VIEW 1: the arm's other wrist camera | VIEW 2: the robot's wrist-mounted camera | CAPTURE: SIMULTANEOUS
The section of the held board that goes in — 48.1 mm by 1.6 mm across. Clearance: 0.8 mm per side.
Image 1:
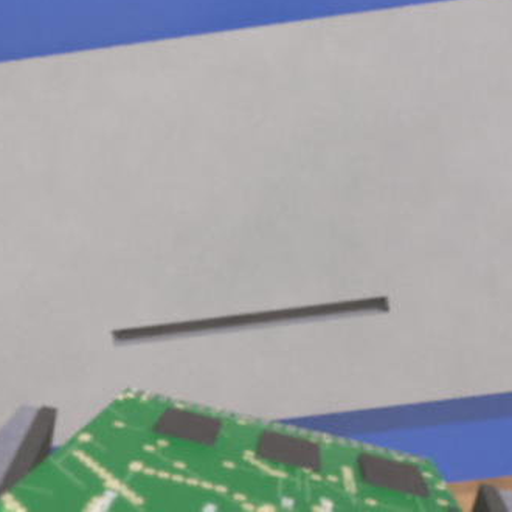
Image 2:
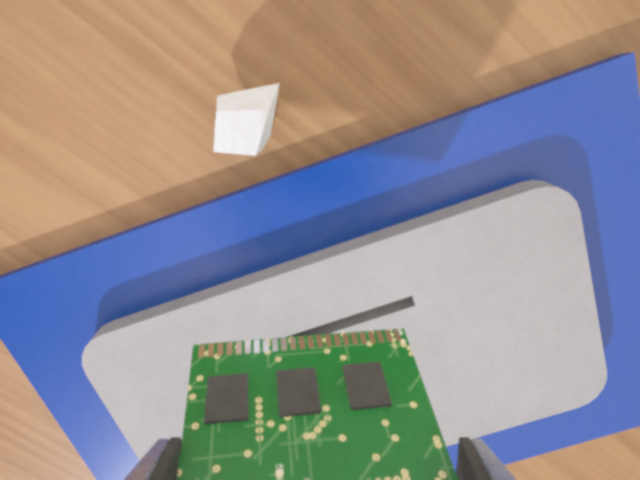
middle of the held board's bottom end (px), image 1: (276, 427)
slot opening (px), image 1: (249, 321)
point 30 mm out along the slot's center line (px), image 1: (243, 412)
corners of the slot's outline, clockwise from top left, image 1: (110, 330), (387, 295), (389, 312), (113, 347)
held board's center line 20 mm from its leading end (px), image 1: (271, 467)
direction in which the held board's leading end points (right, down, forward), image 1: [0.05, 0.14, 0.99]
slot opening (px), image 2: (326, 329)
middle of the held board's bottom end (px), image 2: (301, 337)
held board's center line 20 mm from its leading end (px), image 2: (310, 415)
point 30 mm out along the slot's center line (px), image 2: (331, 402)
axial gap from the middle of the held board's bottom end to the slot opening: 18 mm
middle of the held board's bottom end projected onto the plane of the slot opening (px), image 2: (301, 301)
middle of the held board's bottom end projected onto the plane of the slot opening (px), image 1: (275, 371)
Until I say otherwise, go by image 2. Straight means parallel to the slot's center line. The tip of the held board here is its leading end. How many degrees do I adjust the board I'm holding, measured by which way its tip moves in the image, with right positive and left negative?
5°
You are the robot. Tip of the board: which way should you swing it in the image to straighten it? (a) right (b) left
a
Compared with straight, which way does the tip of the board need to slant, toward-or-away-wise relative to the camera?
Away from the camera
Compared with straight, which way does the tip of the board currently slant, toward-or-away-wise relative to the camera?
Toward the camera
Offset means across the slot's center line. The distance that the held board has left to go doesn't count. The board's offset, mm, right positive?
-6 mm
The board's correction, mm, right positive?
6 mm
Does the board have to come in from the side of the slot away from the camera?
No
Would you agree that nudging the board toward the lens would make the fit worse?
Yes
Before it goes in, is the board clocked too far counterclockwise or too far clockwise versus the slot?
clockwise
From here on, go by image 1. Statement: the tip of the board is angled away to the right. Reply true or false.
true
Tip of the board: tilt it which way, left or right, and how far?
3° to the left
